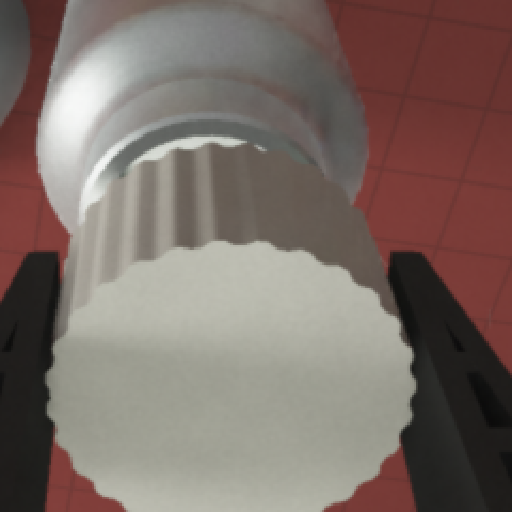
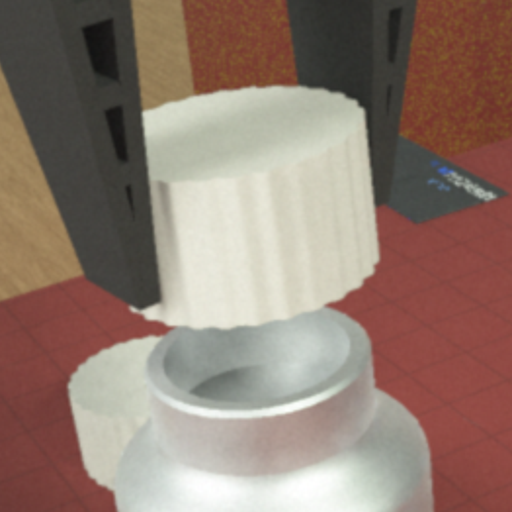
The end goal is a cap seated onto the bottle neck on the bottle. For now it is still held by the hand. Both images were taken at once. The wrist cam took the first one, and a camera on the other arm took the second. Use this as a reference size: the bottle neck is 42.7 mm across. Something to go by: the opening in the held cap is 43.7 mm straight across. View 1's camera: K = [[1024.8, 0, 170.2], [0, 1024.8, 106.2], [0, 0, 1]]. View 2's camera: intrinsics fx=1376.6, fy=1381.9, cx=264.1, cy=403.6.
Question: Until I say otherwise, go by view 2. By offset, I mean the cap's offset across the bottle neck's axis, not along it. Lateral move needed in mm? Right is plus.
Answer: -1 mm

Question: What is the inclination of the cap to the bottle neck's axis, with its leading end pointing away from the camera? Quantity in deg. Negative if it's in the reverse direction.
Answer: -2

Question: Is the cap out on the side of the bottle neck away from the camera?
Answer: Yes

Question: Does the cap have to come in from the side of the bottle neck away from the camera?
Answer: Yes

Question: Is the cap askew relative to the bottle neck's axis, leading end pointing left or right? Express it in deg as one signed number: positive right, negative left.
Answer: 1
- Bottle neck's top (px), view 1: [206, 228]
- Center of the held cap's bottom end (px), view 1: [221, 281]
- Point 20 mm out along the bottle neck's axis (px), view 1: [210, 304]
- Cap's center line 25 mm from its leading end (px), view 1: [229, 393]
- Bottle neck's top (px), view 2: [256, 352]
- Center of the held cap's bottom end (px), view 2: [248, 268]
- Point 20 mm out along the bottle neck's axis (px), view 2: [243, 254]
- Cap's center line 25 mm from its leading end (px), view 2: [228, 135]
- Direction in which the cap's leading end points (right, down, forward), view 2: [0.14, 0.86, 0.49]
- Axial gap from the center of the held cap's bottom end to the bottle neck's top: 16 mm
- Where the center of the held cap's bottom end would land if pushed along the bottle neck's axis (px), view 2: [258, 346]
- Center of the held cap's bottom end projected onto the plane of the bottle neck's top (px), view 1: [217, 221]
